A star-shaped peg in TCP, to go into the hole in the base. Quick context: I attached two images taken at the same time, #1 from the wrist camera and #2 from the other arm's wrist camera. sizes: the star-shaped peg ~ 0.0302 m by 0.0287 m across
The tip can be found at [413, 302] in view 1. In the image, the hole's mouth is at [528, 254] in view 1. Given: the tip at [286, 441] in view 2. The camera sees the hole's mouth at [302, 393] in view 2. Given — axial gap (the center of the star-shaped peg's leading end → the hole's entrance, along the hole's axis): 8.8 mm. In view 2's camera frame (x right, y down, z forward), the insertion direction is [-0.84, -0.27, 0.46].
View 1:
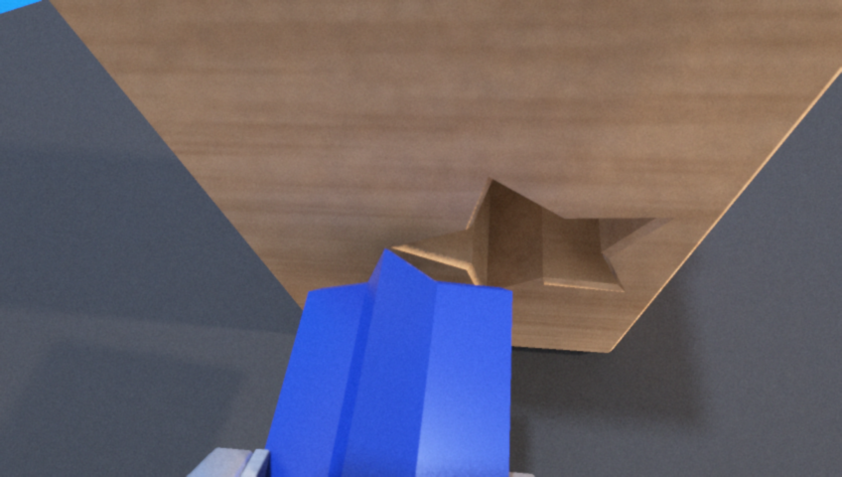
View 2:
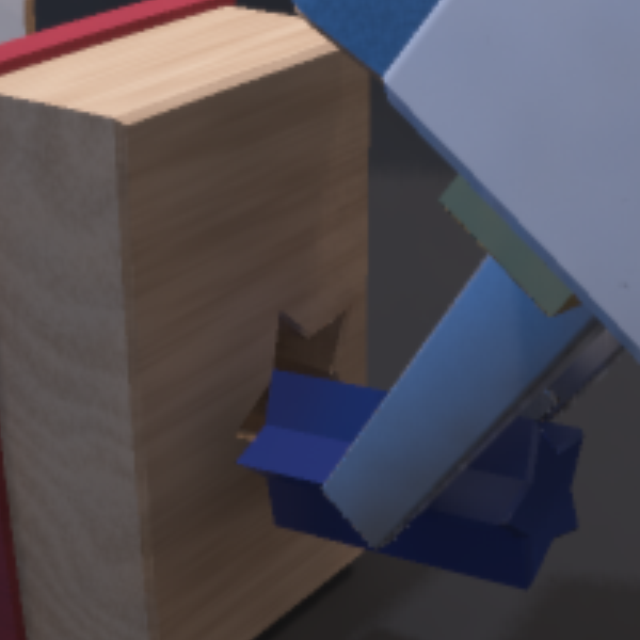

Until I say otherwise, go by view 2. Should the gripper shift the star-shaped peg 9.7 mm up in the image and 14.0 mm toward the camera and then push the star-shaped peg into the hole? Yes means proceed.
No. That move goes the wrong way. Tilt the star-shaped peg's back end 5.4° down in the image and 4.3° away from the camera, pivoting on its tip. Roll it 9.9° counterclockwise, as seen from its back end. Shift the star-shaped peg 9.7 mm up in the image and 14.0 mm away from the camera. Then guide it straight in.
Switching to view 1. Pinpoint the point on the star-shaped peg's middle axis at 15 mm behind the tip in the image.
[399, 401]
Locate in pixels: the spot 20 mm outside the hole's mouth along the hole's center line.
[528, 386]
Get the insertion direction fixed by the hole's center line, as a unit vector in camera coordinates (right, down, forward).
[0.10, -0.87, 0.48]
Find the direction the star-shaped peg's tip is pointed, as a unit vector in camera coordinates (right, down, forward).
[0.12, -0.81, 0.58]
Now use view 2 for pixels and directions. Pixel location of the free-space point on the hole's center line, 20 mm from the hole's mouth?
[386, 420]
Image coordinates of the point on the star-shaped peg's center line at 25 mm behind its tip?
[396, 466]
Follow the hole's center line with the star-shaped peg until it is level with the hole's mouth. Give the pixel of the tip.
[249, 428]
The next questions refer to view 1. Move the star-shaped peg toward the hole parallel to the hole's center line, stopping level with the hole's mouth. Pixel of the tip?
[419, 249]
